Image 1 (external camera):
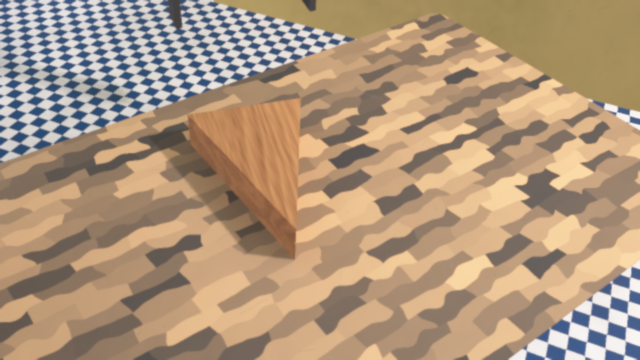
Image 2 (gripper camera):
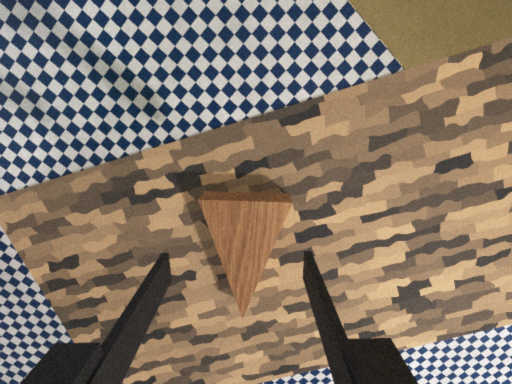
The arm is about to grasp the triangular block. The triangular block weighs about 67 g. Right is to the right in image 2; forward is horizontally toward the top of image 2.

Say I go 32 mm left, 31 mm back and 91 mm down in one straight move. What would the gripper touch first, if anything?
The triangular block
